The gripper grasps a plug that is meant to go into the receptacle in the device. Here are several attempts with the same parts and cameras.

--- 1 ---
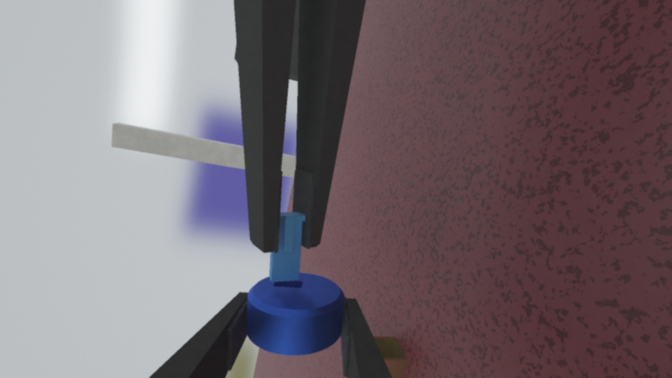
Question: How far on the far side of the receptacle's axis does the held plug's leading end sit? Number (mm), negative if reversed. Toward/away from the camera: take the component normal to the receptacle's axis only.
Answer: -4
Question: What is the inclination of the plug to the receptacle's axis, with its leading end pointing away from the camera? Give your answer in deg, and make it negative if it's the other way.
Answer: 1
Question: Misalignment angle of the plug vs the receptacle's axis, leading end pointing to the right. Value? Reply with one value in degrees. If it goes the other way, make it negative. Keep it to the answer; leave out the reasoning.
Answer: 0
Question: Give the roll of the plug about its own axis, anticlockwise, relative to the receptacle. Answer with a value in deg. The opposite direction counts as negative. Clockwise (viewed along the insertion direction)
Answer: 19
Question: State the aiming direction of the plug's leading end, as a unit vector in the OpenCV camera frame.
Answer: [-0.07, 0.99, 0.10]

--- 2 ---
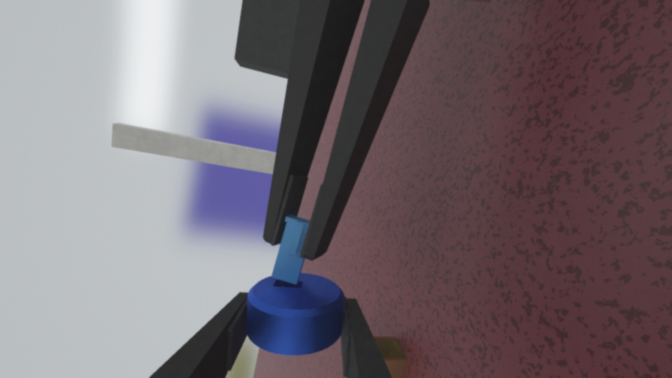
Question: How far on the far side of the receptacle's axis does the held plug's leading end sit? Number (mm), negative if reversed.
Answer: 2
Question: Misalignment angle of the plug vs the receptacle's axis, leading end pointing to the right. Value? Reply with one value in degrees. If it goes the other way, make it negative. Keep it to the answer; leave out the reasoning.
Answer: -13
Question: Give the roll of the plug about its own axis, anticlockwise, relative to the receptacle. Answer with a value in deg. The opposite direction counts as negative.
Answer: -3
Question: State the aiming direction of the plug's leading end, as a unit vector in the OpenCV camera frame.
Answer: [-0.28, 0.96, 0.07]
